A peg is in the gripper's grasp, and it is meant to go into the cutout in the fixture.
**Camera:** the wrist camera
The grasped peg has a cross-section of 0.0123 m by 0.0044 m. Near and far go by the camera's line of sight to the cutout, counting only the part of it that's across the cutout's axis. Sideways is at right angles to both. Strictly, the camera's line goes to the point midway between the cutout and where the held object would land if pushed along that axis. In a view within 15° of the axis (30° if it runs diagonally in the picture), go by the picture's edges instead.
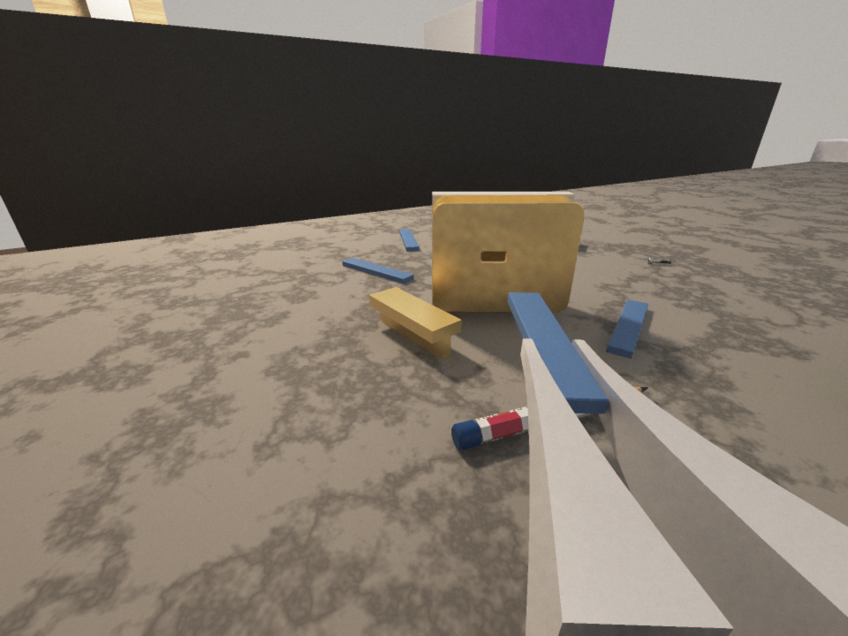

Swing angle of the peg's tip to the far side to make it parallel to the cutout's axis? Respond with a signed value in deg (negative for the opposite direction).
-1.8

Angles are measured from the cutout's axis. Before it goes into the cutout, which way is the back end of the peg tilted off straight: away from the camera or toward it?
The back end is tilted 1.8° toward the camera.

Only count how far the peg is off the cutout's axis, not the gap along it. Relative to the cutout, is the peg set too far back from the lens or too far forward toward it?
Too far forward toward the lens, 2.1 mm.

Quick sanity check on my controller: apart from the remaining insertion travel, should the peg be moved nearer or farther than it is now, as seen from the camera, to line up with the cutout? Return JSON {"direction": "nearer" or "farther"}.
{"direction": "farther"}

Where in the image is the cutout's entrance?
(493, 257)

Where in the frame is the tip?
(523, 297)

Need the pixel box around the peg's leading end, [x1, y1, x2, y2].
[507, 292, 539, 302]

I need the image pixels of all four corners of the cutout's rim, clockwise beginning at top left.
(481, 252), (506, 252), (505, 261), (481, 261)

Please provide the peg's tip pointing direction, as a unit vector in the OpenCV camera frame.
[0.03, -0.42, 0.91]

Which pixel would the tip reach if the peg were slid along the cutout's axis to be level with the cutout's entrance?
(499, 250)

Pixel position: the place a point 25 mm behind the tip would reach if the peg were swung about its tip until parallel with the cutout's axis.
(537, 326)
